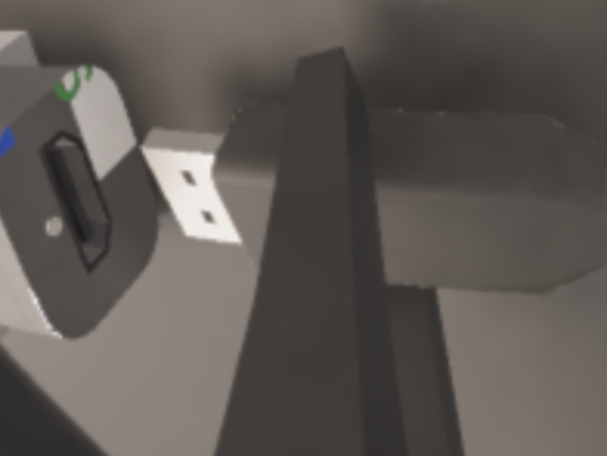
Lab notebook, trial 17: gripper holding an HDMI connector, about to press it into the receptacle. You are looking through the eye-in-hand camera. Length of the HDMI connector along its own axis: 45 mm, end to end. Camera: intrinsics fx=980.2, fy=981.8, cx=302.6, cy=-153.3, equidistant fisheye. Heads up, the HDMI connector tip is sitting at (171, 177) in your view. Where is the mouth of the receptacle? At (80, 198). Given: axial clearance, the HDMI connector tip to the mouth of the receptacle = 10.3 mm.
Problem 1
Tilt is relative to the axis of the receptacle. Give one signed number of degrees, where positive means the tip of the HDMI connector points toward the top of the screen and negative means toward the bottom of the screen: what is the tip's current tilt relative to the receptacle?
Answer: 3
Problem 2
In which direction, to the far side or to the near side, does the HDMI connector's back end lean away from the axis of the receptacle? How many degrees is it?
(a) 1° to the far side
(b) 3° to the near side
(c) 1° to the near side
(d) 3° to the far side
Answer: d
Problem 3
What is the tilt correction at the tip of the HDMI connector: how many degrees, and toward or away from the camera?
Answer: 3° away from the camera
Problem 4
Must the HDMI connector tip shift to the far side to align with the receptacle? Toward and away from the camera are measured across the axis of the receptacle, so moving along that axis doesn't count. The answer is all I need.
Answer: No
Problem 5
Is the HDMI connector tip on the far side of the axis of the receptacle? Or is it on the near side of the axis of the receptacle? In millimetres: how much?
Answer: Far side, 2 mm
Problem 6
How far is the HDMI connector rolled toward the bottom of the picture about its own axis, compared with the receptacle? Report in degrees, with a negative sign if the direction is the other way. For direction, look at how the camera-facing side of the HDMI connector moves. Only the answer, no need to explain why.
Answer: 15
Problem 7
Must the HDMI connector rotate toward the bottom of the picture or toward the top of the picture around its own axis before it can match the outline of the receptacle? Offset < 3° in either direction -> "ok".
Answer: Up
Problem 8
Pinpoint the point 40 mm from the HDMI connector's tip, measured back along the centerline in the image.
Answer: (560, 208)
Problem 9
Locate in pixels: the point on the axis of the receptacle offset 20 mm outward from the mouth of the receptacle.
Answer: (241, 211)
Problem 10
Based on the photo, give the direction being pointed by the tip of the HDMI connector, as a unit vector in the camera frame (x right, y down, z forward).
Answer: [-0.91, 0.05, 0.41]
